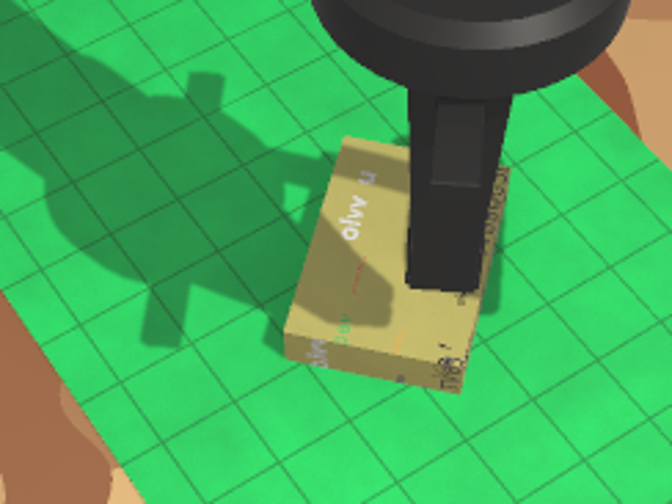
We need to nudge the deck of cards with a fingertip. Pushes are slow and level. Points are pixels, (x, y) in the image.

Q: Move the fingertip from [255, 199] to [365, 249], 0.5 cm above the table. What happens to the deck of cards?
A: It slides along with almost no turn.
